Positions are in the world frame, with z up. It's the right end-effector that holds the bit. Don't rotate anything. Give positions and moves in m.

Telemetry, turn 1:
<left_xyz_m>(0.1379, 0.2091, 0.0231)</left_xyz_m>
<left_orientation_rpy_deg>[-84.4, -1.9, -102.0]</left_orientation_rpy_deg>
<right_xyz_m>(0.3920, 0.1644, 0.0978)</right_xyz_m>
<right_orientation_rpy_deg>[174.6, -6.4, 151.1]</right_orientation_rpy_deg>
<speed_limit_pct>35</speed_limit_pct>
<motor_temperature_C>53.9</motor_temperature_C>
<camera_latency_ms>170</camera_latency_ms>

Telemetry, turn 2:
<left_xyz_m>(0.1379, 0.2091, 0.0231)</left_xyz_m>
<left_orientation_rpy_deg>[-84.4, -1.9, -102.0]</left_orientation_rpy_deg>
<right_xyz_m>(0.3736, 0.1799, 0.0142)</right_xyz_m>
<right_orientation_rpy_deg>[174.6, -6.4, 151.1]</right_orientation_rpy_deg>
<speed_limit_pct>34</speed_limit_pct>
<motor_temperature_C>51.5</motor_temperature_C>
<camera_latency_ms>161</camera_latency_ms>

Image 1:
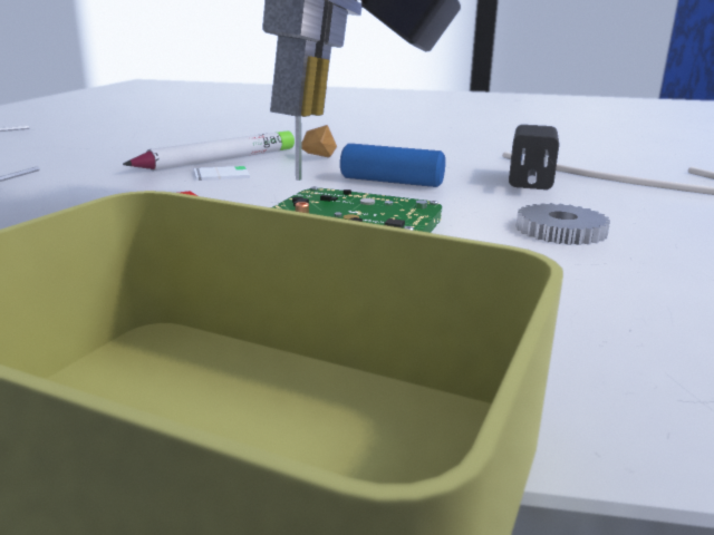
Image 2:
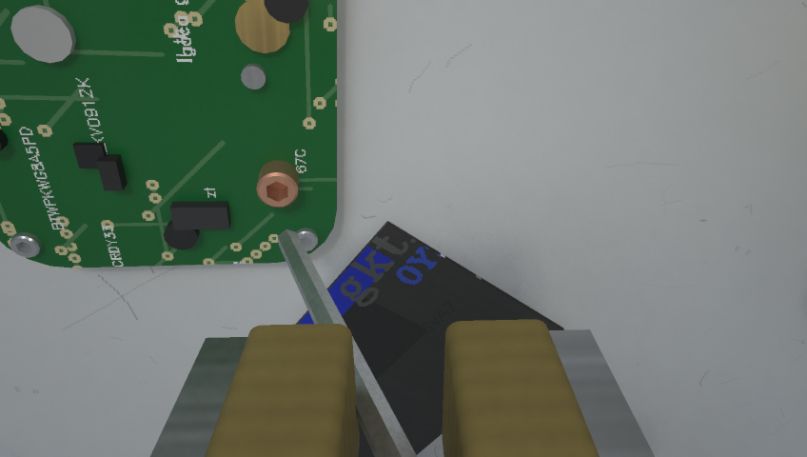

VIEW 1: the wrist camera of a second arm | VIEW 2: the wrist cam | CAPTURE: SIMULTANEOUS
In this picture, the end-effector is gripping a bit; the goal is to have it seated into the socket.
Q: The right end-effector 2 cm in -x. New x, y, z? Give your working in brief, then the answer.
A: Now at (0.3736, 0.1799, 0.0142)
Move by (-0.0200, 0.0000, 0.0000)
x: 0.3736 - 0.0200 = 0.3536
y: 0.1799 + 0.0000 = 0.1799
z: 0.0142 + 0.0000 = 0.0142
Answer: (0.3536, 0.1799, 0.0142)
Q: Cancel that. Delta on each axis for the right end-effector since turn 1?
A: (-0.0184, 0.0155, -0.0836)
